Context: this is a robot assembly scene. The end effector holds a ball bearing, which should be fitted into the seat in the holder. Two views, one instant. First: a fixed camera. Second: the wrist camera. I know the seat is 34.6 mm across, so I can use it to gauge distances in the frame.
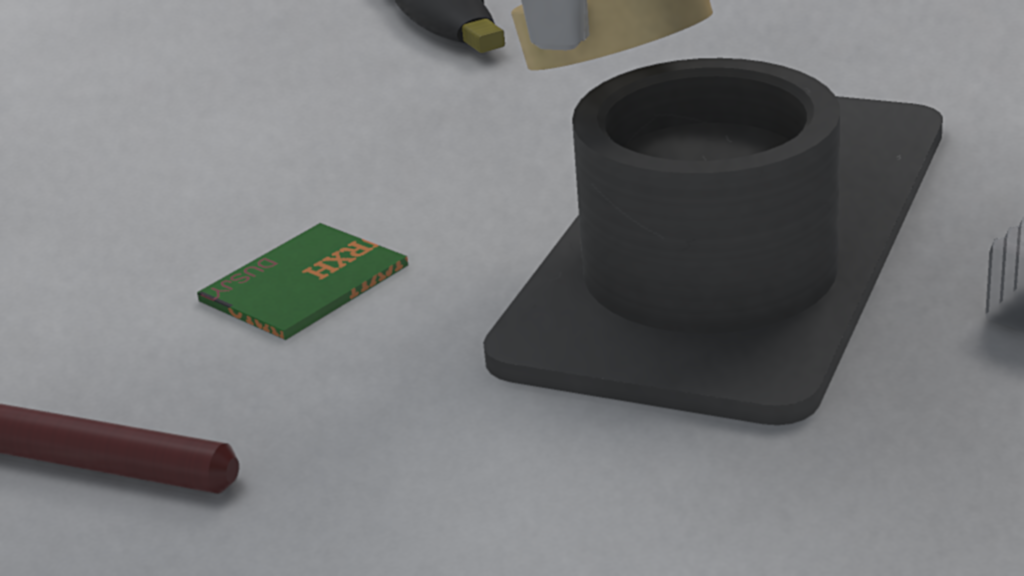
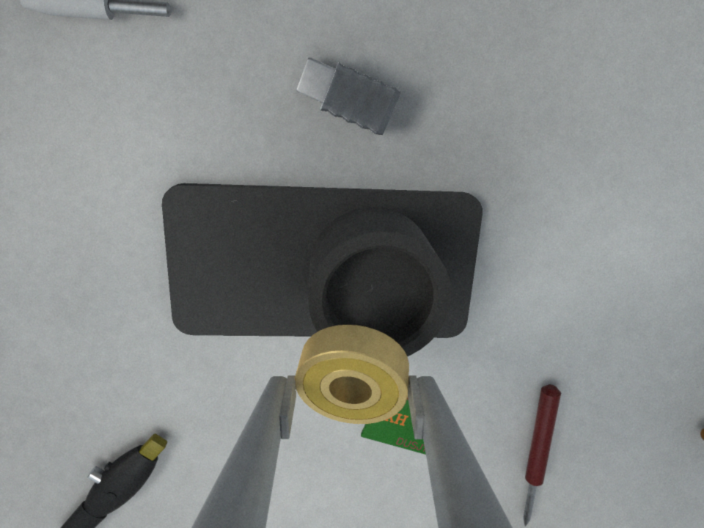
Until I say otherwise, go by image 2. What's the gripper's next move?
Tilt the ball bearing's tail end 14° right and 16° towards the camera, pivoting on its leading end. Shift the ball bearing 11.5 mm right and 15.7 mm towards the camera. Then guide it straight in.
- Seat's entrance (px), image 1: (704, 111)
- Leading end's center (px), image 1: (619, 40)
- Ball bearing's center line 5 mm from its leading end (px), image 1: (611, 12)
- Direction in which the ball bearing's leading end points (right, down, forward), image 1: [0.29, 0.93, 0.23]
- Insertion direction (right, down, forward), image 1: [0.08, 0.86, 0.51]
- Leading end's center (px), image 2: (354, 363)
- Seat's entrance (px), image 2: (380, 300)
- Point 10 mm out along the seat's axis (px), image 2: (384, 314)
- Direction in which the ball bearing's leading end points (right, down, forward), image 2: [0.13, -0.61, 0.78]
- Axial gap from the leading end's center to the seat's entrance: 8.4 mm
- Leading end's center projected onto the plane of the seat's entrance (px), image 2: (353, 349)
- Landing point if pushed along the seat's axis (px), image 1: (622, 83)
